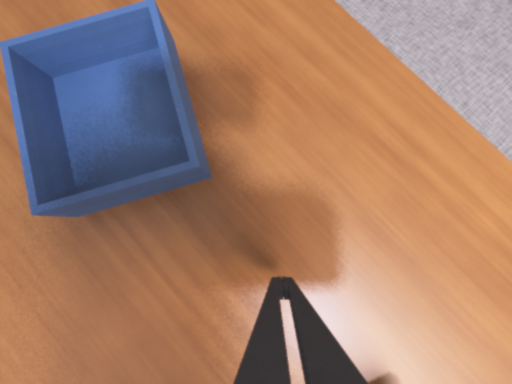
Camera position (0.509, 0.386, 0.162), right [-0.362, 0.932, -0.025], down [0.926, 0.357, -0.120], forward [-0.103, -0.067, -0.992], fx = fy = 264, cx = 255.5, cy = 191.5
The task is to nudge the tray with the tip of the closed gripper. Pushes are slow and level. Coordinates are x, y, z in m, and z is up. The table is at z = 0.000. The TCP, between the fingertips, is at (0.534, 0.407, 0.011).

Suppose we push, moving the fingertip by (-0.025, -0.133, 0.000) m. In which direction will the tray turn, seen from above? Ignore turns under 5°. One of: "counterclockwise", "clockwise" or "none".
clockwise
